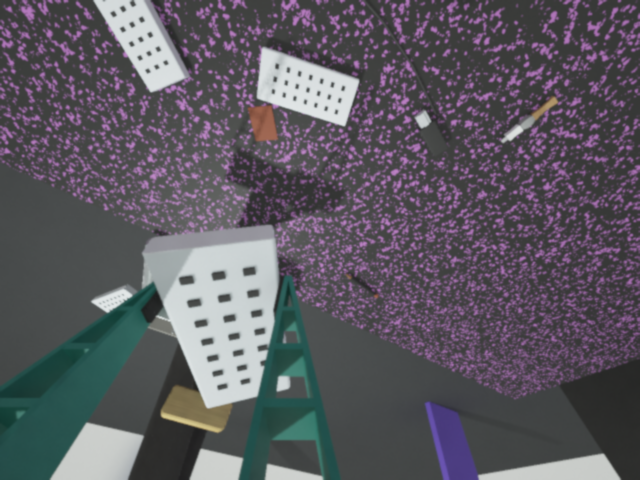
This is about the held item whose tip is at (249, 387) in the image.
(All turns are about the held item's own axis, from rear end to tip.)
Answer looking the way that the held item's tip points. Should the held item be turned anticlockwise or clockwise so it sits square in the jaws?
clockwise
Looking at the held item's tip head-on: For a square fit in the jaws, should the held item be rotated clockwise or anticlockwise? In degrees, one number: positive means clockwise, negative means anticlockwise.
-14
